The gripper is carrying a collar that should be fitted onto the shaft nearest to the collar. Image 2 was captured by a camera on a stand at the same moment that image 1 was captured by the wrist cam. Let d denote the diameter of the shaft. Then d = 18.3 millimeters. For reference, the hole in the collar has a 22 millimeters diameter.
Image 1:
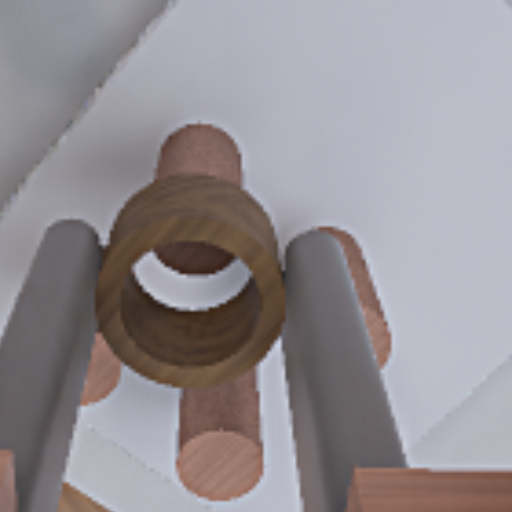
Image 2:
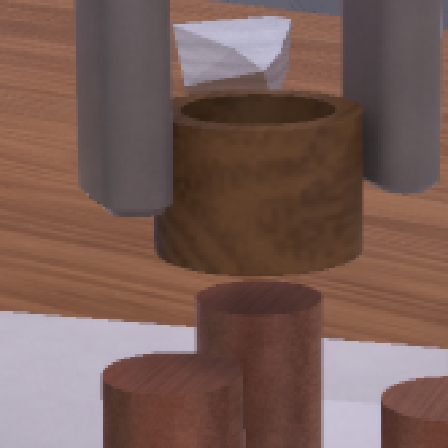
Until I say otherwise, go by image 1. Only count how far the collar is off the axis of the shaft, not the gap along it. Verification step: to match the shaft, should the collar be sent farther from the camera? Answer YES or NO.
NO

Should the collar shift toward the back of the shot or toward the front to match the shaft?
Toward the front
